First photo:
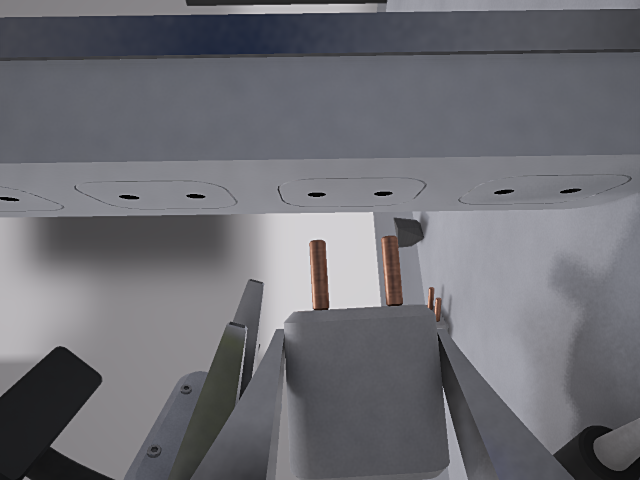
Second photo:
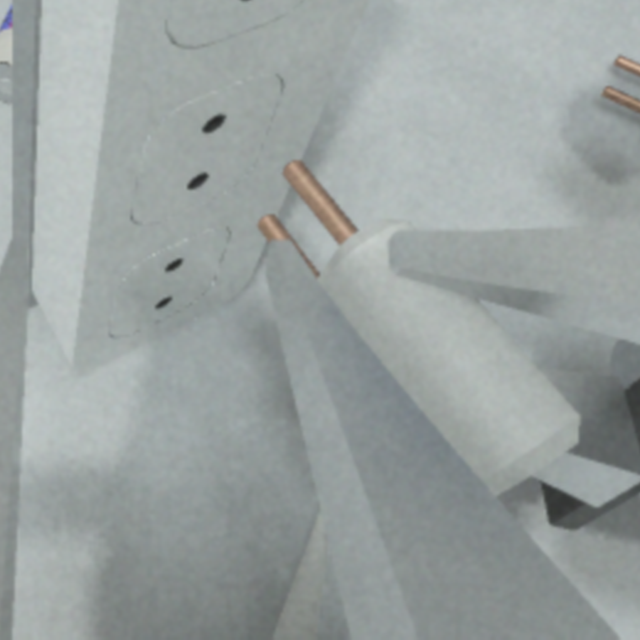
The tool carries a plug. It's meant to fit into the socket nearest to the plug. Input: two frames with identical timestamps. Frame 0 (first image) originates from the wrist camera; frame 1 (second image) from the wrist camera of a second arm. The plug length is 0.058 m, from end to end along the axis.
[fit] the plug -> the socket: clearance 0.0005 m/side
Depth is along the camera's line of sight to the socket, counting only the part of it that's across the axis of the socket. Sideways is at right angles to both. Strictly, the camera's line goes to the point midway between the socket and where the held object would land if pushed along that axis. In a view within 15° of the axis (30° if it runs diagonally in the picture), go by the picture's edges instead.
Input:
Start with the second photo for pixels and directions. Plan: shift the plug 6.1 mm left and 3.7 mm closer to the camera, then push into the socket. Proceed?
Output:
No. Tilt the plug's back end 2 degrees closer to the camera, pivoting on its tip. Then make that move, and slide it straight in.
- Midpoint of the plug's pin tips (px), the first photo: x=353, y=238
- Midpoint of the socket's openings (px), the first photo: x=350, y=194
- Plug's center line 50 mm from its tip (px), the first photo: x=367, y=439
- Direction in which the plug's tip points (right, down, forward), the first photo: [-0.06, -0.99, 0.15]
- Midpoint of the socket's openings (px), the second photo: x=205, y=153
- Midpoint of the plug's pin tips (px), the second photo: x=277, y=193
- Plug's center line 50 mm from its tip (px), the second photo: x=468, y=439
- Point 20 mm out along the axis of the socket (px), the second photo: x=266, y=232
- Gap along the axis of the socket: 13.9 mm
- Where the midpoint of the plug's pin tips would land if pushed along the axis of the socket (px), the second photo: x=235, y=141
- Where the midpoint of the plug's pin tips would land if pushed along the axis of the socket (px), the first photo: x=351, y=187
